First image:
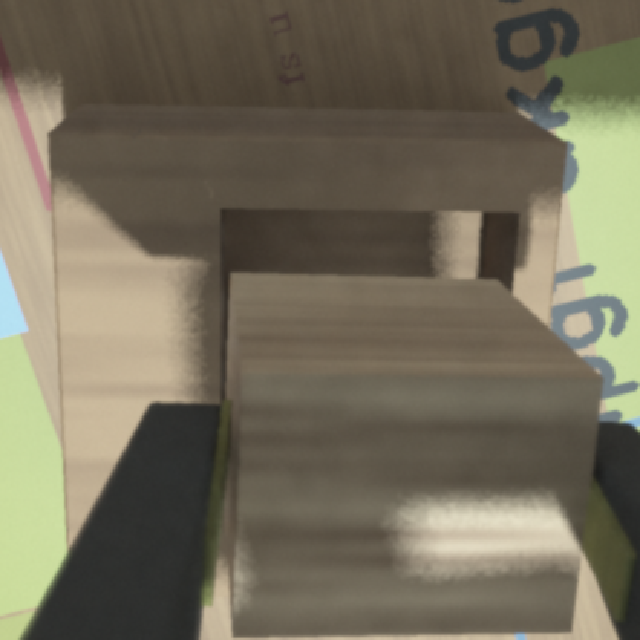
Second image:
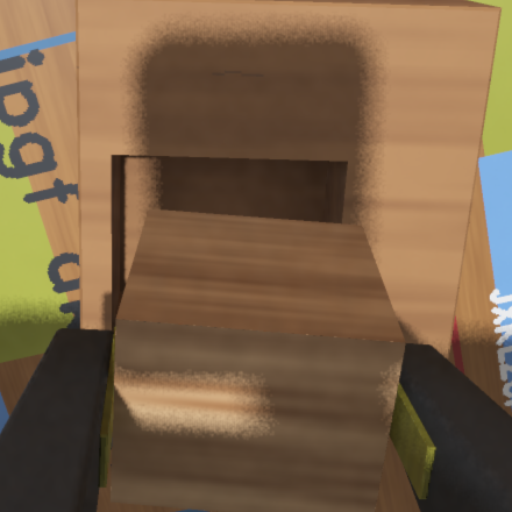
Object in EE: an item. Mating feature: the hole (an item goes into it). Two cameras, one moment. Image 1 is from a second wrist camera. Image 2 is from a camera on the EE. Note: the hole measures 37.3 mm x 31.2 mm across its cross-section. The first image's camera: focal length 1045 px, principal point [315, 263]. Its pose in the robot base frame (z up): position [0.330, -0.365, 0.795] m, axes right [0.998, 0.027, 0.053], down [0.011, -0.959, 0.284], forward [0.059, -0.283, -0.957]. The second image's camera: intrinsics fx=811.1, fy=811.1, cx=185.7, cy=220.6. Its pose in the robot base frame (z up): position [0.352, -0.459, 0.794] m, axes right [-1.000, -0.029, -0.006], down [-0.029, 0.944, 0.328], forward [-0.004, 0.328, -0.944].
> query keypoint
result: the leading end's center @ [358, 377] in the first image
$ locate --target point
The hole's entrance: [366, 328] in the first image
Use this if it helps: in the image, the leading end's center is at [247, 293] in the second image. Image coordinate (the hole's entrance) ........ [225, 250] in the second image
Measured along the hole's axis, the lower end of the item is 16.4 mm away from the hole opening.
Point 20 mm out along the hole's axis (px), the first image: [384, 391]
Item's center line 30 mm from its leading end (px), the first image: [411, 498]
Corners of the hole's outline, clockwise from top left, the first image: [220, 208], [519, 212], [500, 440], [220, 439]
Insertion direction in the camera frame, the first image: [-0.05, -0.28, 0.96]
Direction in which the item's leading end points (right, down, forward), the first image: [-0.11, -0.24, 0.96]
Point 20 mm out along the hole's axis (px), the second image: [230, 302]
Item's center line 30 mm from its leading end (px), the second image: [249, 416]
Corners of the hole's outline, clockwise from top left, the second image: [111, 154], [347, 161], [330, 339], [111, 332]
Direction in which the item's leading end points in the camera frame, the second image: [0.06, -0.37, 0.93]
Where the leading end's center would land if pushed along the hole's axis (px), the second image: [240, 251]
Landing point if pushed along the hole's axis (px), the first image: [346, 327]

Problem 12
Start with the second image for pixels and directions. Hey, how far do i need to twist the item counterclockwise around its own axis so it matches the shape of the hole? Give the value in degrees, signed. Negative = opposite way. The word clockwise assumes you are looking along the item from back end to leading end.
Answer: 2

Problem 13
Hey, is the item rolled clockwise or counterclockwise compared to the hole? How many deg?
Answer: Clockwise, 2°

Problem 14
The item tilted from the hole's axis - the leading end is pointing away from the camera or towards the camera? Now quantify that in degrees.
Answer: Towards, 2°

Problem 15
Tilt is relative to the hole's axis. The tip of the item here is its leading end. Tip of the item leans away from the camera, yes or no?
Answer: No

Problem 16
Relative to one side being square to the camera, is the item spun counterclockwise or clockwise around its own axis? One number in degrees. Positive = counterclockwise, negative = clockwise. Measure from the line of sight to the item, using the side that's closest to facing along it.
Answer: -6

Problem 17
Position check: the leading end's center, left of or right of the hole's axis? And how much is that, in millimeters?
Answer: Right, 2 mm

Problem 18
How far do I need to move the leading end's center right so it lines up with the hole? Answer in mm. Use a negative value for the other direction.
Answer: -2

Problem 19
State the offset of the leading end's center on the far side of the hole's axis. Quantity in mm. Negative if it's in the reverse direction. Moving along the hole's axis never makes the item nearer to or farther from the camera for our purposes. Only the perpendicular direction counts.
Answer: 1

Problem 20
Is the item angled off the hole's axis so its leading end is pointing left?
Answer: No

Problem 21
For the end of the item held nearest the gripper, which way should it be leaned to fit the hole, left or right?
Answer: right

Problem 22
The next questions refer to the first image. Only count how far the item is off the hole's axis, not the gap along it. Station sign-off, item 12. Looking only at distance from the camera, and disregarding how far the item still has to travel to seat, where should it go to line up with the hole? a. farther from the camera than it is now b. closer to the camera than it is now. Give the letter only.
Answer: a
